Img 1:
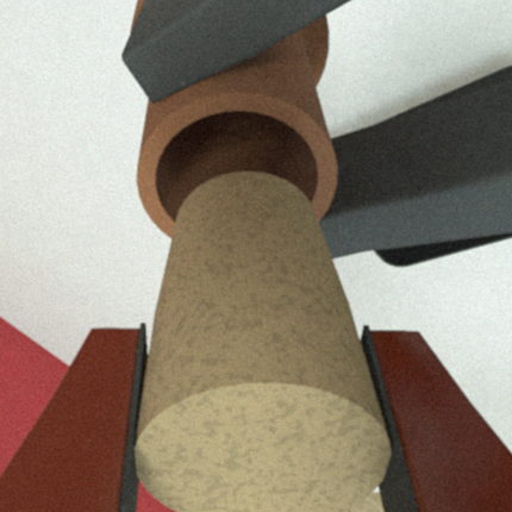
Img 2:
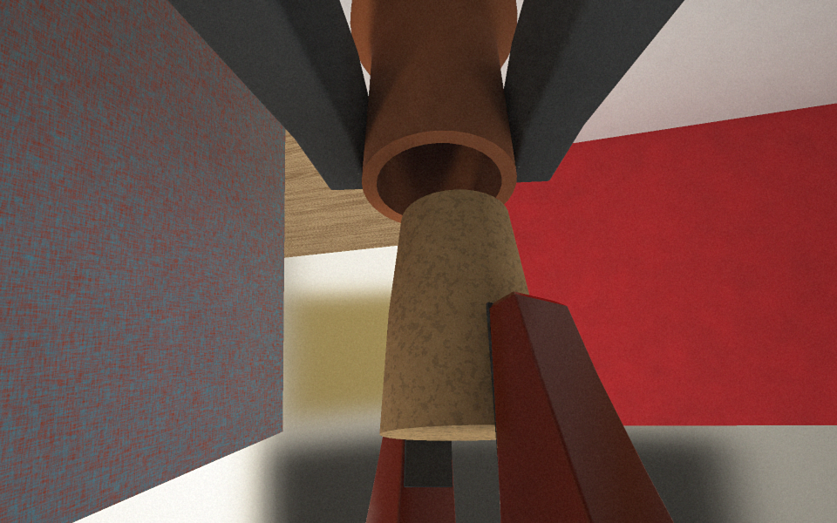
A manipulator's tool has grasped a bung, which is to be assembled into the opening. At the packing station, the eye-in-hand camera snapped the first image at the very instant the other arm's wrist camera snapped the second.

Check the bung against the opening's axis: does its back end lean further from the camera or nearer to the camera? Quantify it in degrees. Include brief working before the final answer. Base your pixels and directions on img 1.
If it were straight, the bung would be seen about 39° from end-on
It's seen about 39° from end-on
Its back end leans 39 - 39 = 0°
=> 0°
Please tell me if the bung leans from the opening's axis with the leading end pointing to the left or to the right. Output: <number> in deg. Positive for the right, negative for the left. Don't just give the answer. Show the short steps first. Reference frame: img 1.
Leading end at (245, 229)
30 mm back along its center line: (257, 403)
If it were straight, that would be at (257, 403)
The difference has a component of 0.0 px to the left
At about 9.21 px/mm, that's 0.0 / 9.21 = 0.0 mm
Its back end leans asin(0.0 / 30) = 0° that way
=> 0
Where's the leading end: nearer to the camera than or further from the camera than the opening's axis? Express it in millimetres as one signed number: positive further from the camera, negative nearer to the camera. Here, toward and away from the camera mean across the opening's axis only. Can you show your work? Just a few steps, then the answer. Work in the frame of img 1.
Img 1: leading end at (245, 229), opening at (236, 182)
Img 2: leading end at (454, 222), opening at (438, 187)
Let g be the gap along the axis, d the offset away from img 1's camera, and s the offset to the right in img 1
s ≈ 0.9 mm
In img 1 it looks 6.9 mm out along the axis: 0.57 g + 0.82 d - 0.01 s = 6.9
In img 2 it looks 2.8 mm across the axis (right is positive): 0.91 d + 0.43 s = 2.8
Solving: g = 8.3 mm, d = 2.7 mm
=> 2.7
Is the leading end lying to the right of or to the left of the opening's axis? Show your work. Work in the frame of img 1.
Leading end at (245, 229), opening at (236, 182)
Gap along the axis ≈ 8.3 mm
Pushed straight in, it lands at (243, 196)
Its miss has a component of 6.1 px to the right
Scale that way ≈ 6.48 px/mm
Offset = 6.1 / 6.48 = 0.9 mm
=> Right
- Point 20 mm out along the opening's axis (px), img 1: (241, 271)
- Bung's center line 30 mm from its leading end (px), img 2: (463, 383)
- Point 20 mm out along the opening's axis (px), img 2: (442, 277)
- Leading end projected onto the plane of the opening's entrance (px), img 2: (452, 187)
